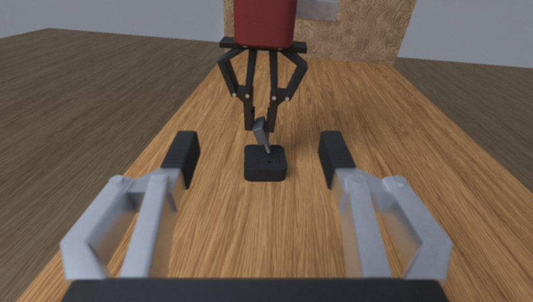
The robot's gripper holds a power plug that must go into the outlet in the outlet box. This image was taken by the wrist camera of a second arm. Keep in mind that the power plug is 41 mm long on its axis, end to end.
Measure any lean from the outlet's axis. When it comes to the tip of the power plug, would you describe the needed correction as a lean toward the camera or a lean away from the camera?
Away
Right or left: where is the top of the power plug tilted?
left
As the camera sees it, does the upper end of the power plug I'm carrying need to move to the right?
Yes
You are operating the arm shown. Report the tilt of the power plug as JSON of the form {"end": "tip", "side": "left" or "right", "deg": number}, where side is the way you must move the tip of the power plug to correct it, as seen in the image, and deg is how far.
{"end": "tip", "side": "left", "deg": 24}
